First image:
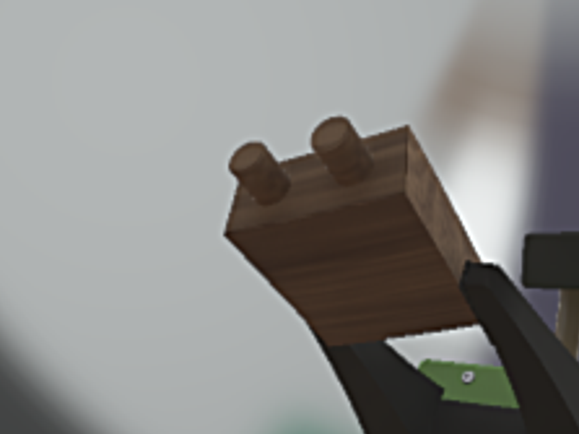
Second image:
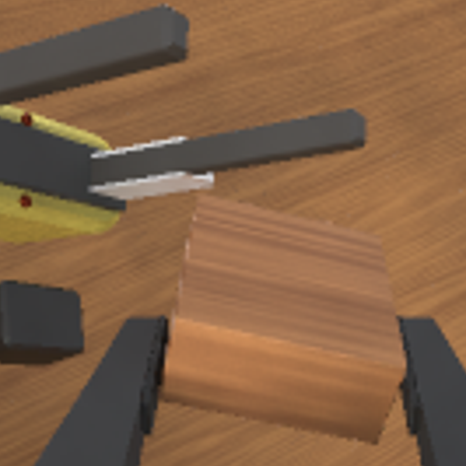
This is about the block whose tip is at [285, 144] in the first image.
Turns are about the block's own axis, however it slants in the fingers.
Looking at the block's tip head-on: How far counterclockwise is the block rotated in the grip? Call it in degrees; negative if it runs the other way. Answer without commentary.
14
